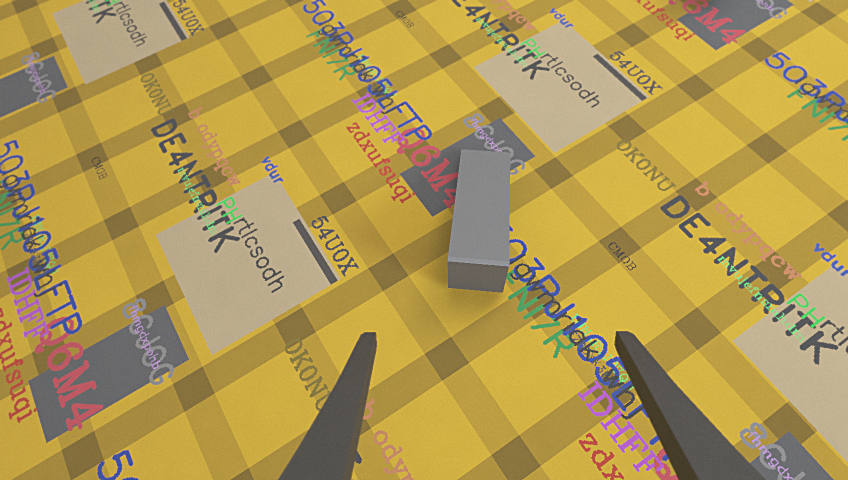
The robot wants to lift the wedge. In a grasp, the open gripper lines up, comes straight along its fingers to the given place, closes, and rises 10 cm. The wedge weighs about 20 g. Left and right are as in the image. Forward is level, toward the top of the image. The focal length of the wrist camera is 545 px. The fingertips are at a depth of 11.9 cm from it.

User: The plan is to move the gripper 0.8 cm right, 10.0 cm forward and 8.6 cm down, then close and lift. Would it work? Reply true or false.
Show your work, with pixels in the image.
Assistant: Open fingertips: (426, 176) and (544, 174)
Their height above the table: 0.6 cm
Way in: clear.
The fingers overlap it by 1.3 cm from their tips.
Width at the pads: 2.3 cm
Once gripped, the pads press on it about 10° from head-on.
Weight: about 20 g
Center of mass: (480, 226)
The pads can hold that.
Answer: true
